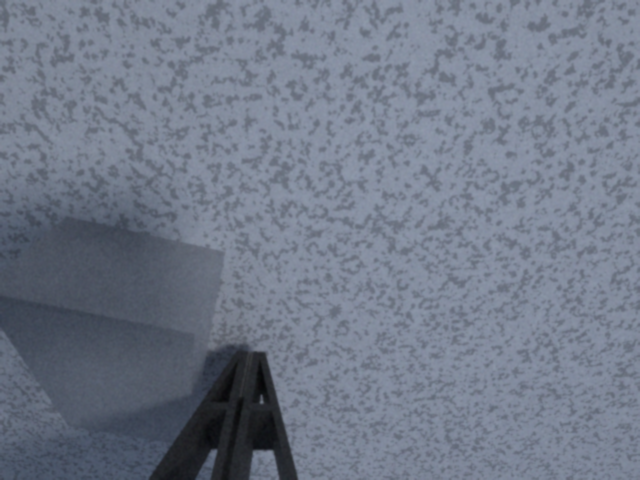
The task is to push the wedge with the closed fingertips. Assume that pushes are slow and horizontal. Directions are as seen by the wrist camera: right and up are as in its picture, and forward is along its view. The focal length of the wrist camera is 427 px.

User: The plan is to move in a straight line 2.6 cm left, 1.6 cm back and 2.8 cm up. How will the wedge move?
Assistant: It slides, and turns counterclockwise by about 25° (seen from above).
